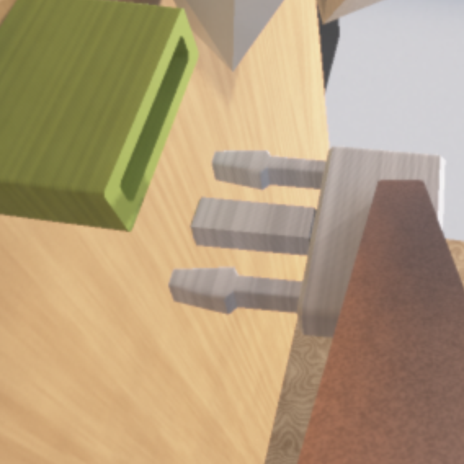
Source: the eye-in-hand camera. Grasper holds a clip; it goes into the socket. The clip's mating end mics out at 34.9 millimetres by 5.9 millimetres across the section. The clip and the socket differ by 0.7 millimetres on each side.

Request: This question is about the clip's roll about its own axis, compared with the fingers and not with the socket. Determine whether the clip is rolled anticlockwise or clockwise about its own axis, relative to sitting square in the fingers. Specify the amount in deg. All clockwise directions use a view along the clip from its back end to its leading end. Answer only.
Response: Anticlockwise, 5°

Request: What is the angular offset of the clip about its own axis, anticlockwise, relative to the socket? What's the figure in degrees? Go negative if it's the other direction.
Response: -10

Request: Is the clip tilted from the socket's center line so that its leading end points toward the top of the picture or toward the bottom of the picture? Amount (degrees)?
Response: Down, 2°

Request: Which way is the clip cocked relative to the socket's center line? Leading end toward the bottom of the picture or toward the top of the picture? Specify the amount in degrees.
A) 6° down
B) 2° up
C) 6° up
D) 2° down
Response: D

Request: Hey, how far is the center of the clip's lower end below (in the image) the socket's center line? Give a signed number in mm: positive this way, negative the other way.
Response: 19.1

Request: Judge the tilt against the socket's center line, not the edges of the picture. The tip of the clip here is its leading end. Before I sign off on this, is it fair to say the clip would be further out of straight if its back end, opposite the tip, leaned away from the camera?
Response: Yes

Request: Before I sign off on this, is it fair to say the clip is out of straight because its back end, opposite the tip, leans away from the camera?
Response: Yes

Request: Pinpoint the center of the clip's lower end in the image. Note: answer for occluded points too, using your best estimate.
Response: [196, 220]

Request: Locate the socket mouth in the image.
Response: [157, 114]

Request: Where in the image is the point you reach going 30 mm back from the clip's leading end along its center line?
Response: [355, 235]

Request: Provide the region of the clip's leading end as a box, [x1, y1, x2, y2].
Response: [167, 149, 219, 303]

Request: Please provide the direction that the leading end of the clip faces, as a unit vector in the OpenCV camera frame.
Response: [-1.00, -0.09, 0.04]

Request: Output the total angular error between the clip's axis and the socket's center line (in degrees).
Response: 3°
